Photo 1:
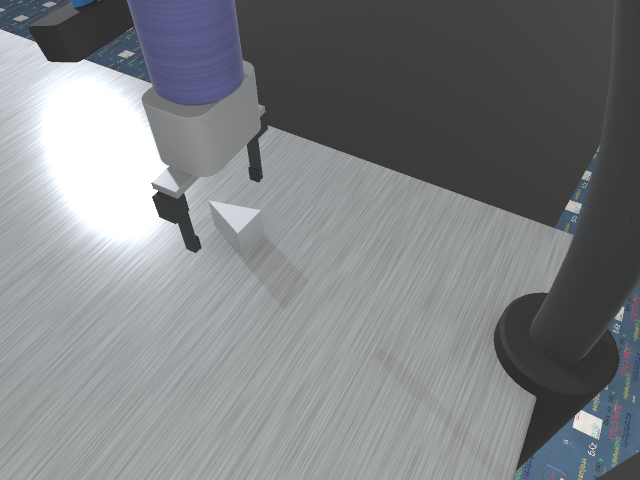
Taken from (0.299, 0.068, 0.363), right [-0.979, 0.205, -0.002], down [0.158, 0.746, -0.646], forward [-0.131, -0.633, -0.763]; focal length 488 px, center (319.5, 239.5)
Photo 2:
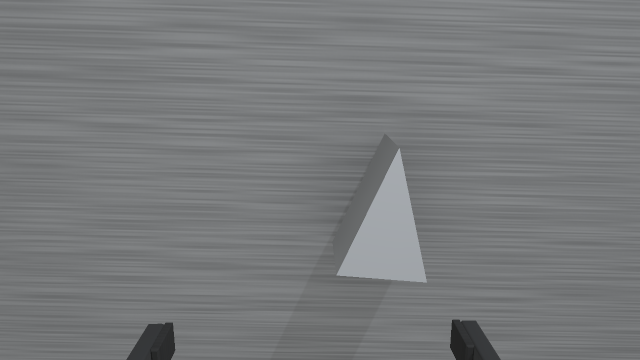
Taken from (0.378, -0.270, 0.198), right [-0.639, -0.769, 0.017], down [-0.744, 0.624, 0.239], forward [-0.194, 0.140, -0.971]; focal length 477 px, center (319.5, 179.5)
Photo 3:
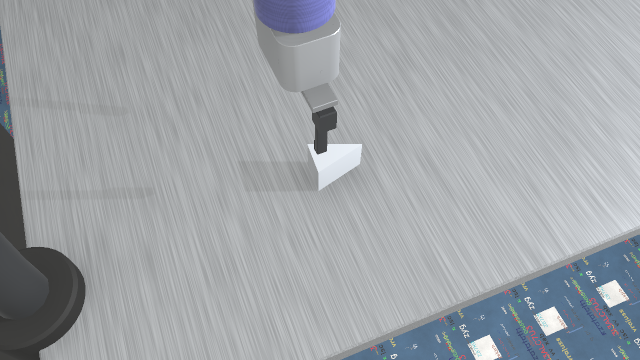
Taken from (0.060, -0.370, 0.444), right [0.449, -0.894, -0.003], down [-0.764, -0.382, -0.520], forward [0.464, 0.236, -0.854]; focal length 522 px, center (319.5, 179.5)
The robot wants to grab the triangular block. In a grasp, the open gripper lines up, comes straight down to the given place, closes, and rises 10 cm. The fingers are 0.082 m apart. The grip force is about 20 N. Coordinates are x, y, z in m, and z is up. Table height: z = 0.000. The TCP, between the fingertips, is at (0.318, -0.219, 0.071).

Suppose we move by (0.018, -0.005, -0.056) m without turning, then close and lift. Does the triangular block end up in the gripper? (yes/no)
no

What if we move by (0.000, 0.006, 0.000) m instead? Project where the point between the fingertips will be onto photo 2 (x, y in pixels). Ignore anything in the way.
(296, 347)

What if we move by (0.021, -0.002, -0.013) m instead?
(275, 262)

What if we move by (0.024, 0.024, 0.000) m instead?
(199, 326)

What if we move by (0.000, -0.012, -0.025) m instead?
(339, 275)

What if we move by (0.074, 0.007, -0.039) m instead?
(162, 139)

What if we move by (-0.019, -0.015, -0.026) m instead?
(380, 306)

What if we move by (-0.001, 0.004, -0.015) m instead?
(306, 319)
